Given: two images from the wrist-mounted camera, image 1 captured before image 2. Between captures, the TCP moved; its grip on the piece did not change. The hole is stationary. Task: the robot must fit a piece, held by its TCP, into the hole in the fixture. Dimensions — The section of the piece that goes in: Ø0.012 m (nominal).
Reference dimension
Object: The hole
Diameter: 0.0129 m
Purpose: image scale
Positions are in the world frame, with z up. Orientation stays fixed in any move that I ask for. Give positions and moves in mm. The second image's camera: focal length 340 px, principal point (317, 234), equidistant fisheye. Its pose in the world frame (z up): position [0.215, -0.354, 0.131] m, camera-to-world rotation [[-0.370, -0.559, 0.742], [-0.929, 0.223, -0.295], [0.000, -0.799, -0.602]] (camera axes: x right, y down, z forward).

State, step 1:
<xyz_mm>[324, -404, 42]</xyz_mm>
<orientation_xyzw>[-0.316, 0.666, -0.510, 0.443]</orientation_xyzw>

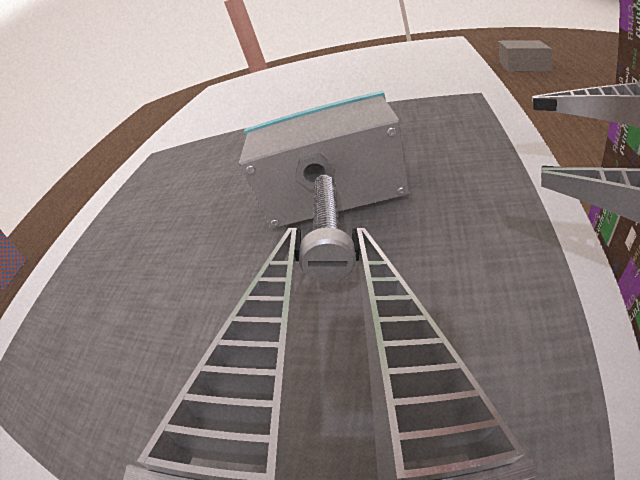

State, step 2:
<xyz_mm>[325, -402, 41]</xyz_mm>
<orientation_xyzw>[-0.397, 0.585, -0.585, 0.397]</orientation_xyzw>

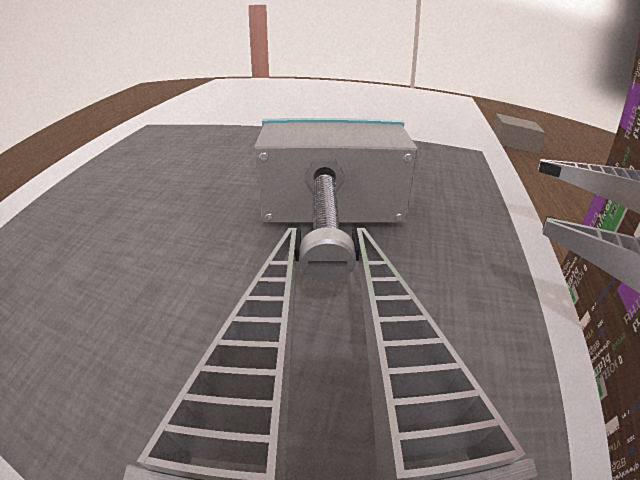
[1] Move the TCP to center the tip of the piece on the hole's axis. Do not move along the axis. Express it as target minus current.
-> [0, 0, 0]
